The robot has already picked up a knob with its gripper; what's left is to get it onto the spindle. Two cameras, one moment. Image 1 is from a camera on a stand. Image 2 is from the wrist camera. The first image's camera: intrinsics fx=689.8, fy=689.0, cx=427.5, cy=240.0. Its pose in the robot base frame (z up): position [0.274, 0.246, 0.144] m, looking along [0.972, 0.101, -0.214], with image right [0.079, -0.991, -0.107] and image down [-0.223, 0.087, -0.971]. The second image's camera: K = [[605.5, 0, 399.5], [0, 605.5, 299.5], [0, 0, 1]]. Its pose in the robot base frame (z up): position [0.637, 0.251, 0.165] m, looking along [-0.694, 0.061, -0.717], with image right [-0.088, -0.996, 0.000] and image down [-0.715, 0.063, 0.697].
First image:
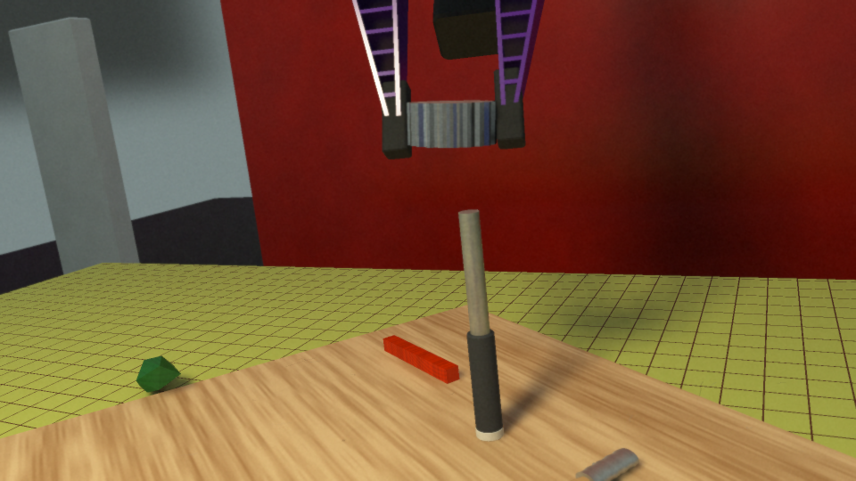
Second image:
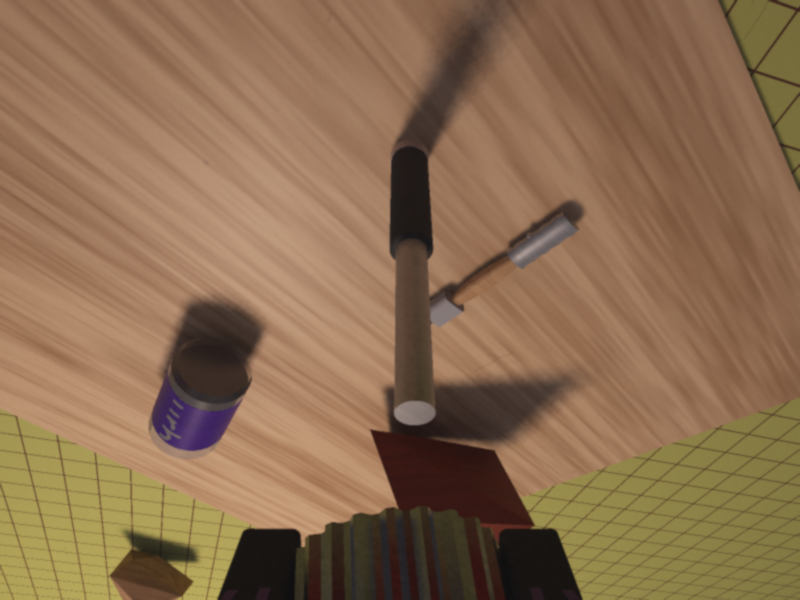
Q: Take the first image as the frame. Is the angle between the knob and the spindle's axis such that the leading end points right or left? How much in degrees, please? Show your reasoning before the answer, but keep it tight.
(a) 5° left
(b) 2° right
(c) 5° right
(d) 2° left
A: Leading end at (452, 143)
10 mm back along its center line: (451, 117)
If it were straight, that would be at (449, 117)
The difference has a component of 2.4 px right
At about 2.66 px/mm, that's 2.4 / 2.66 = 0.9 mm
Its back end leans asin(0.9 / 10) = 5° that way, so its leading end points left
Answer: a
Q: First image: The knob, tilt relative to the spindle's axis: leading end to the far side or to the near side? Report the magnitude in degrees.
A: 0°
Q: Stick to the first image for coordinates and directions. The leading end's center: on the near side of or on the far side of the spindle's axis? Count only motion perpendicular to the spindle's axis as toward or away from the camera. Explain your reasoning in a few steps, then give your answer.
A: The first image: leading end at (452, 143), spindle at (468, 211)
The second image: leading end at (396, 555), spindle at (414, 413)
Let g be the gap along the axis, d the offset away from the first image's camera, and s the offset to the right in the first image
s ≈ -3.8 mm
In the first image it looks 26.3 mm out along the axis: 0.98 g + 0.18 d = 26.3
In the second image it looks 23.2 mm out along the axis: 0.82 g - 0.57 d - 0.06 s = 23.2
Solving: g = 27.1 mm, d = -1.3 mm
Answer: Near side
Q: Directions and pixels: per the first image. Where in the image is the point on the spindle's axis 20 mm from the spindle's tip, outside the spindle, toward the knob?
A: (463, 160)
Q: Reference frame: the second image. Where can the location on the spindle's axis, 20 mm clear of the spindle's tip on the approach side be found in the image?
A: (416, 509)
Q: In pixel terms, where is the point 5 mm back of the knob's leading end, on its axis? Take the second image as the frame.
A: (398, 586)
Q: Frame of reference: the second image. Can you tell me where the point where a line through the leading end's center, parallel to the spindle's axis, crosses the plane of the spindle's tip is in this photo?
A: (396, 419)
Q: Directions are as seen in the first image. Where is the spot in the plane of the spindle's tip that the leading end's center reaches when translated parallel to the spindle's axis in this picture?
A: (459, 213)
